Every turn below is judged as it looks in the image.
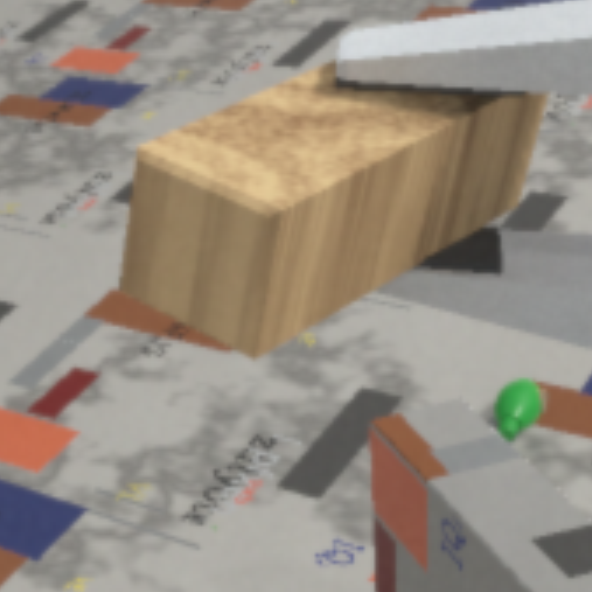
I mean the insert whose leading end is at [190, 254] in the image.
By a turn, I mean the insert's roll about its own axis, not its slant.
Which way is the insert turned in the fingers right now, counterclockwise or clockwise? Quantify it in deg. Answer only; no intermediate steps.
clockwise, 8.4 deg
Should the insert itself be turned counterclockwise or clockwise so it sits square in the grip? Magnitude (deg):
counterclockwise, 8.4 deg
